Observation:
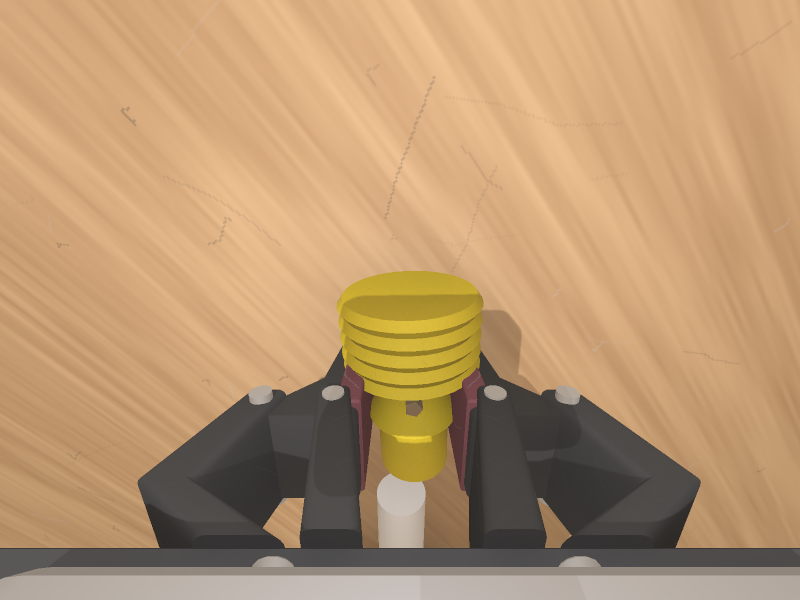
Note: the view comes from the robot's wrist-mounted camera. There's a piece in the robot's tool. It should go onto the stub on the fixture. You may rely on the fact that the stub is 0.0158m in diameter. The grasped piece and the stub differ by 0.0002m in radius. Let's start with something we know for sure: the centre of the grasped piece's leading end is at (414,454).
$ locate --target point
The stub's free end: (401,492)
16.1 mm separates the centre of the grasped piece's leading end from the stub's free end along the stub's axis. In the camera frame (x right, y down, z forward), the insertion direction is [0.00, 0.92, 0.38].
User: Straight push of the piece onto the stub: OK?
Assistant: Not yet. Tilt the piece's tail end 2.2° right, pivoting on its leading end. Move the piece 4 mm left and 1 mm closer to the camera. Then slide it straight on.
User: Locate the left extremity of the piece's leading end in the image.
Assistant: (382,454)
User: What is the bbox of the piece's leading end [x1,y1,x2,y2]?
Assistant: [382, 430, 446, 482]
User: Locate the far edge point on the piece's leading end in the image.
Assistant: (413,429)
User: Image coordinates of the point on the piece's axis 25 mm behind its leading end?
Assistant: (412,387)
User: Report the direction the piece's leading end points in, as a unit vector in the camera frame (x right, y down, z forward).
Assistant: [0.04, 0.92, 0.38]
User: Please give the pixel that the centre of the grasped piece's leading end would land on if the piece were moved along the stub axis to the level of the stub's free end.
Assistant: (413,490)
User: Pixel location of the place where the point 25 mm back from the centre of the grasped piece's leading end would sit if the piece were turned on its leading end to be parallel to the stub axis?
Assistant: (415,386)
